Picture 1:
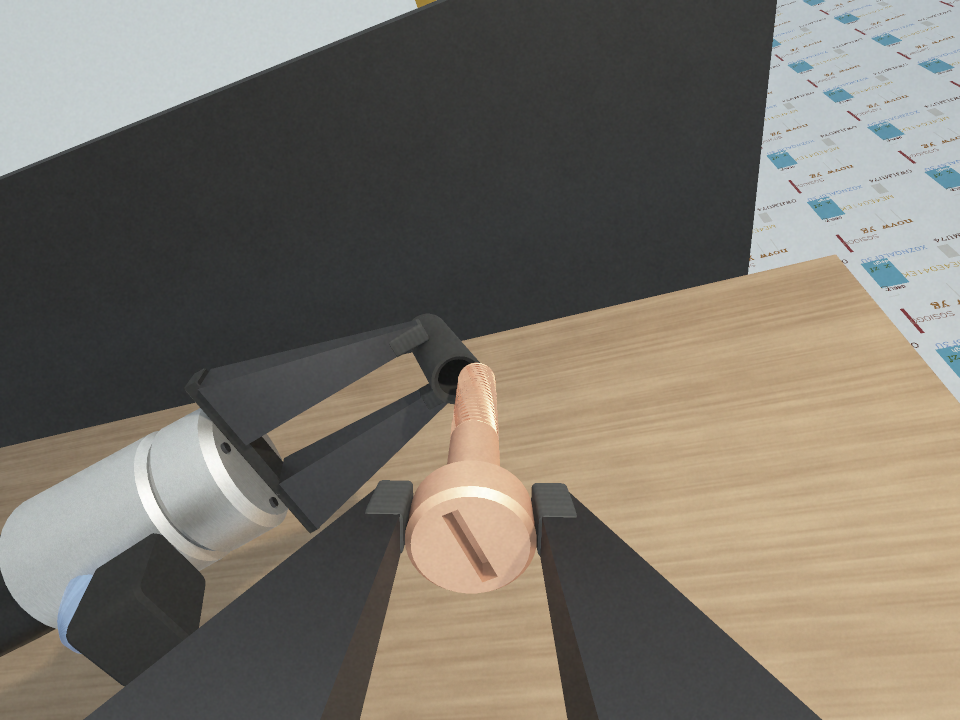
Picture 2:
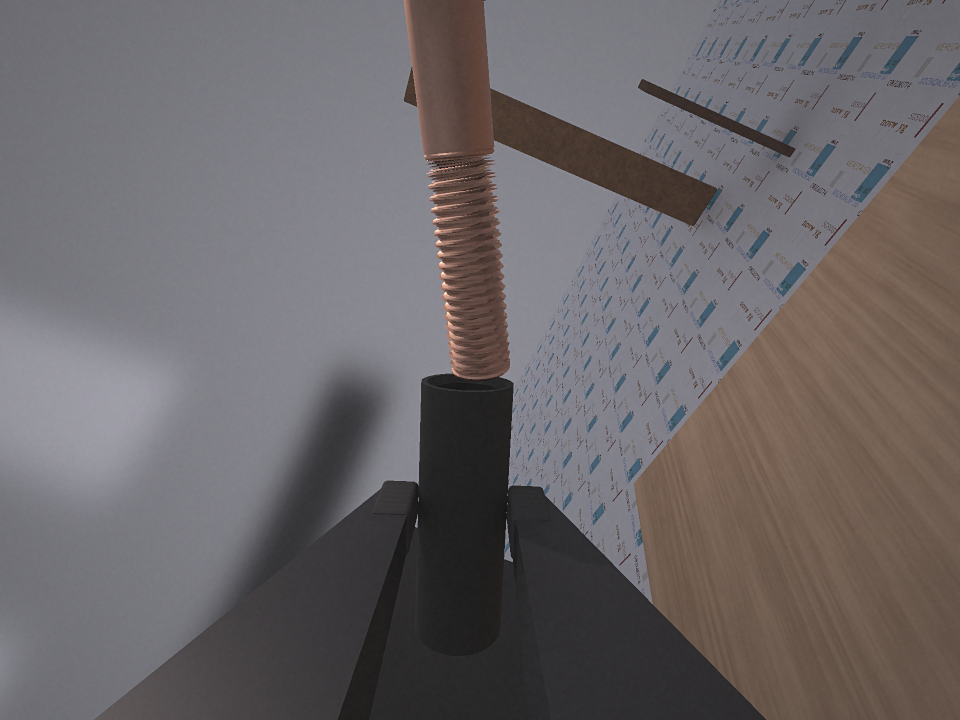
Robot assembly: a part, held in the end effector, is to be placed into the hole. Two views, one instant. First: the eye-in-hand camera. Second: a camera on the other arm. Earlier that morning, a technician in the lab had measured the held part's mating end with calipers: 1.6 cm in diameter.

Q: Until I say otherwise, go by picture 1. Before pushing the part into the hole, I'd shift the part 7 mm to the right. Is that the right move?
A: Not yet. That move goes the wrong way. Swing the part's tail end 18 deg to the right, pivoting on its tip. Move the part 7 mm to the left. Then guide it straight in.
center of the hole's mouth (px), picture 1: (458, 379)
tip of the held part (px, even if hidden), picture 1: (476, 379)
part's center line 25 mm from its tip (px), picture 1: (475, 404)
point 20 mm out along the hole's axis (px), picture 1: (471, 398)
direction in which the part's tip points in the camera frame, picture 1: [0.01, -0.34, 0.94]
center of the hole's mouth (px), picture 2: (467, 381)
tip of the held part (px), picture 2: (481, 368)
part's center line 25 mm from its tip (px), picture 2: (471, 275)
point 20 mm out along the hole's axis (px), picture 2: (470, 301)
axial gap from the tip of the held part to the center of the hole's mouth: 2 mm
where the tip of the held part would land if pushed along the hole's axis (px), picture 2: (480, 377)
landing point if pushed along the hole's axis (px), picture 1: (475, 377)
